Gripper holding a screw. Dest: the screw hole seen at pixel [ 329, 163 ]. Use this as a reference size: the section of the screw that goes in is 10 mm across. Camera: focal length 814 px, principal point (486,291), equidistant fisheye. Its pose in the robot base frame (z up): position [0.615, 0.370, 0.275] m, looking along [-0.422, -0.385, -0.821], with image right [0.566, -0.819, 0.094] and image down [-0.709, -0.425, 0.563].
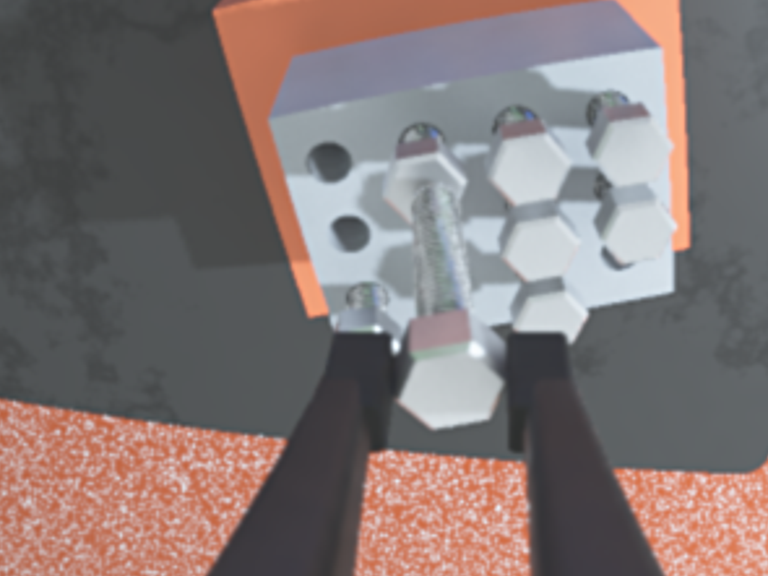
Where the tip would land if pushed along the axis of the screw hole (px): (430,151)
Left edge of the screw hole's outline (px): (306,162)
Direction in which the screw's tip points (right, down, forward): [-0.09, -0.56, 0.82]
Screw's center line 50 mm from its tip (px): (448,355)
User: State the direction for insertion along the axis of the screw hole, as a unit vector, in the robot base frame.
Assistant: [0.00, 0.00, -1.00]
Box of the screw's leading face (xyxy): [412, 182, 458, 223]
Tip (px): (435,203)
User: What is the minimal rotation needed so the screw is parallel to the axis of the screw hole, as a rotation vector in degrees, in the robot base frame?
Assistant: [0, 0, 0]
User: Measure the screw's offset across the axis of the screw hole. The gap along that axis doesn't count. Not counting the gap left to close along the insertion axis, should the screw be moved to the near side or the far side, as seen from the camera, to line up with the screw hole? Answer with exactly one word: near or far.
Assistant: far
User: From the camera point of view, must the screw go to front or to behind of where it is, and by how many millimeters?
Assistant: To behind, 4.1 mm
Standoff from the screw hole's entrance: 25.7 mm
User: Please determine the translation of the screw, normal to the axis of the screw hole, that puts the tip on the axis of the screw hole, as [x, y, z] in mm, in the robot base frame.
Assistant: [-14.9, 18.9, 0.0]
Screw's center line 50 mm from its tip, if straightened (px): (448,355)
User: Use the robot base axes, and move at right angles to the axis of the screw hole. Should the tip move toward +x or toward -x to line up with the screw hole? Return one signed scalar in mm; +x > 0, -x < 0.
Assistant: -14.9
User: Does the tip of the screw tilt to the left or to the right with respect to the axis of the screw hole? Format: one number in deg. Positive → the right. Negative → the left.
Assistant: 0.0
